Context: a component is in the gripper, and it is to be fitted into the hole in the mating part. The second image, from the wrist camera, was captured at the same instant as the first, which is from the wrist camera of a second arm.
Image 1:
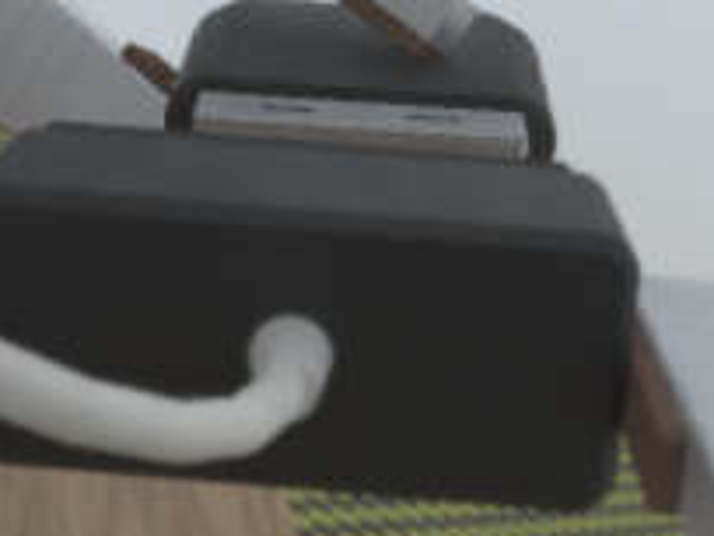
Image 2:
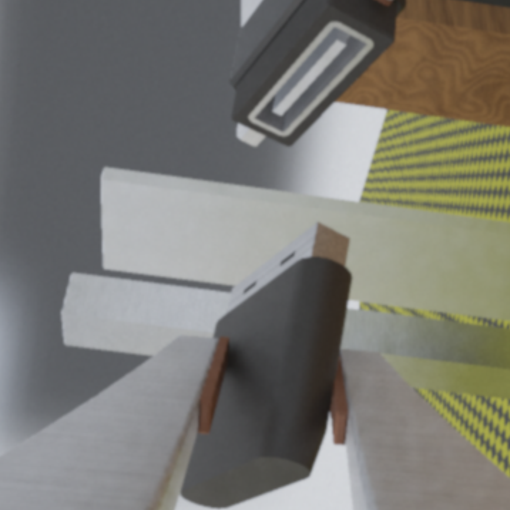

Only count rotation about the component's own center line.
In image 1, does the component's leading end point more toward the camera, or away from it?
toward
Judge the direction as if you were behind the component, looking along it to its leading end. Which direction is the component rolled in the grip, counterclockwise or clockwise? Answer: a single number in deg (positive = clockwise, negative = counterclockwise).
29.2
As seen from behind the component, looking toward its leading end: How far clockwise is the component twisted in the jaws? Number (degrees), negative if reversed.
29.2
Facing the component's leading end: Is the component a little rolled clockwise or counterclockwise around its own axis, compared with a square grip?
counterclockwise
